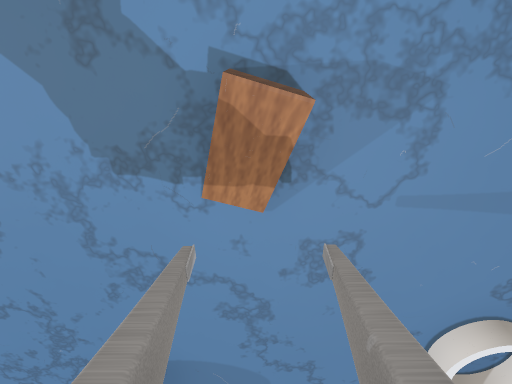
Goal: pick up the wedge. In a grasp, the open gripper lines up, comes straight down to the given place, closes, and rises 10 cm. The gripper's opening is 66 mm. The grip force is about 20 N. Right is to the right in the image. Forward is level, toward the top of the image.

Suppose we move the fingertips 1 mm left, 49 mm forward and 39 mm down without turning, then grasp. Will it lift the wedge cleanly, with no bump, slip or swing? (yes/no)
yes
